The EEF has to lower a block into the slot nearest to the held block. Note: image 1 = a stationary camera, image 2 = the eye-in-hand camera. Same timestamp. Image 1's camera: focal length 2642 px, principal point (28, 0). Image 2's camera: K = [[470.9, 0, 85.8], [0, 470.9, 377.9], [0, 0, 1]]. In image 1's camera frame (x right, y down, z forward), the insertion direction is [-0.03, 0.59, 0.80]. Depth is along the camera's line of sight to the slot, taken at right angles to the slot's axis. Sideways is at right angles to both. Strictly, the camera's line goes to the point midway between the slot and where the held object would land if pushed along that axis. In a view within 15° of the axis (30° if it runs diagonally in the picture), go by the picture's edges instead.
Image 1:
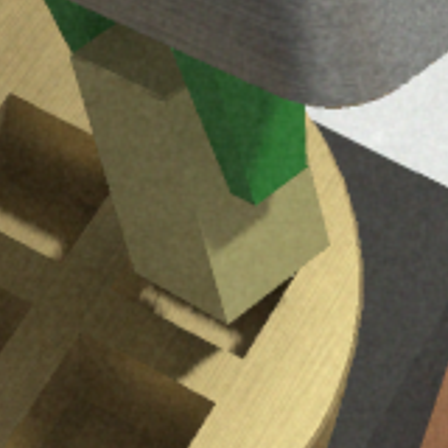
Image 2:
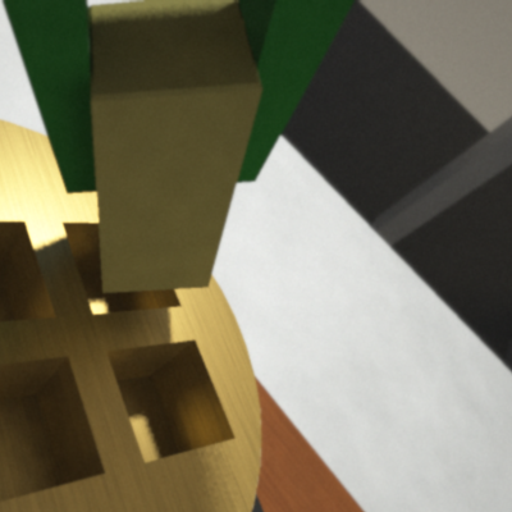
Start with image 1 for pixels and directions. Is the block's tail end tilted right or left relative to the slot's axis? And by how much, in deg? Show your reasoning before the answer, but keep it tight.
Tip at (232, 261)
30 mm back along its center line: (196, 132)
If it were straight, that would be at (249, 172)
The difference has a component of 59.0 px left
At about 5.69 px/mm, that's 59.0 / 5.69 = 10.4 mm
Its tail end leans asin(10.4 / 30) = 20° that way, so its tip points right
Final answer: Left, 20 degrees
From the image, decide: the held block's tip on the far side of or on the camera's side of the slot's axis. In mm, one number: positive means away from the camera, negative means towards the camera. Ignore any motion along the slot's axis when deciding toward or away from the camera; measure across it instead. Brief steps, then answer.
Image 1: tip at (232, 261), slot at (212, 268)
Image 2: tip at (151, 250), slot at (122, 265)
Let g be the gap along the axis, d the offset away from image 1's camera, and s the offset to the right in image 1
s ≈ 3.5 mm
In image 1 it looks 1.9 mm out along the axis: 0.52 g + 0.85 d - 0.01 s = 1.9
In image 2 it looks 7.4 mm out along the axis: 0.72 g + 0.25 d + 0.64 s = 7.4
Solving: g = 8.1 mm, d = -2.7 mm
Final answer: -2.7
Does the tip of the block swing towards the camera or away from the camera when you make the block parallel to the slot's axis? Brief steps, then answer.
Tip at (232, 261)
30 mm back along its center line: (196, 132)
If it were straight, that would be at (249, 172)
The difference has a component of 39.9 px away from the camera
At about 4.72 px/mm, that's 39.9 / 4.72 = 8.5 mm
Its tail end leans asin(8.5 / 30) = 16° that way, so its tip points towards the camera
Final answer: Away
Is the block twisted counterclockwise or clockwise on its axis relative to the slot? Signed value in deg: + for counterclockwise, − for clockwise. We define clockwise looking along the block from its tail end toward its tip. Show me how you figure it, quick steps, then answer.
Across its tip, its midline runs from (183, 298) to (280, 224)
Matched to the slot, that would run from (199, 304) to (264, 219)
So it's rolled about 18° clockwise
Final answer: -18
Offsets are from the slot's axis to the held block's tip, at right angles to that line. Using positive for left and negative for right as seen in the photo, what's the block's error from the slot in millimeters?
-3.5 mm
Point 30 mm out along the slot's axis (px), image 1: (227, 181)
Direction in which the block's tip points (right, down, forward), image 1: [0.25, 0.81, 0.52]
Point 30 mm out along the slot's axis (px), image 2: (184, 183)
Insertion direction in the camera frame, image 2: [-0.38, 0.39, 0.84]
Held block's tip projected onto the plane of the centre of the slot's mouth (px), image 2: (136, 268)
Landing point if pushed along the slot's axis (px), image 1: (228, 283)
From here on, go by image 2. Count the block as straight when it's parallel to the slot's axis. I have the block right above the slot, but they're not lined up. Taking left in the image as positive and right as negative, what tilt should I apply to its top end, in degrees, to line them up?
-23°
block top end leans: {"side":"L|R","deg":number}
{"side":"L","deg":23}
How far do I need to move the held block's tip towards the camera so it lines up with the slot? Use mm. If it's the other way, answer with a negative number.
2.4
